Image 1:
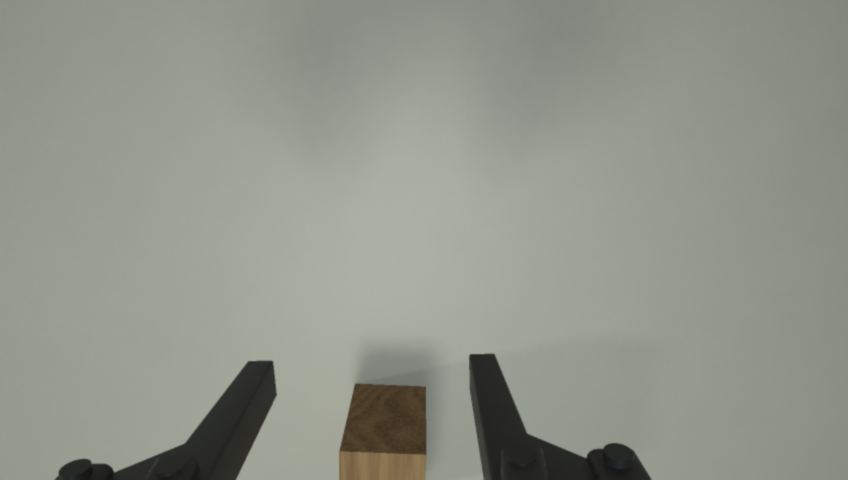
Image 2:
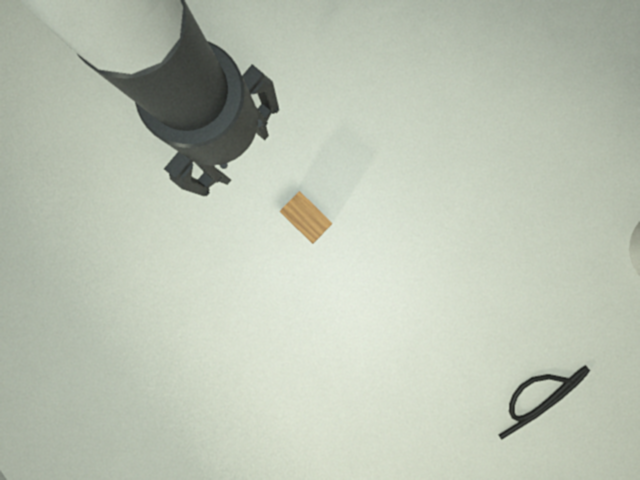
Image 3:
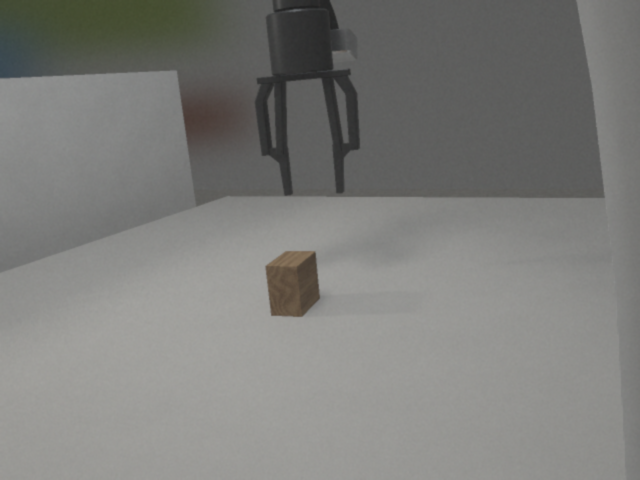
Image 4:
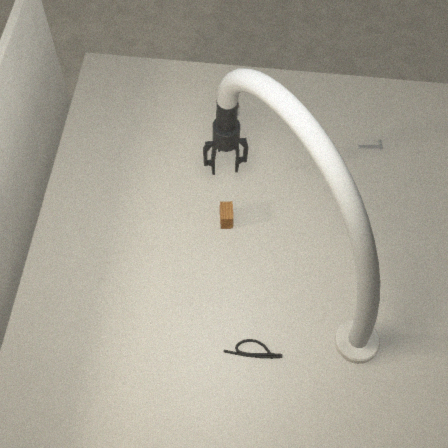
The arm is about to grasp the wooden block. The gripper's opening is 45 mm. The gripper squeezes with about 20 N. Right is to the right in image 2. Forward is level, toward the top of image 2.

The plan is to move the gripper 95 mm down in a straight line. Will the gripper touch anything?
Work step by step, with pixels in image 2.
Path of the gripper's tip: (244, 157) to (259, 174)
Height above the table: 86 mm to -9 mm
After 87 mm, a finger hits the table at (274, 159).
Answer: Yes.
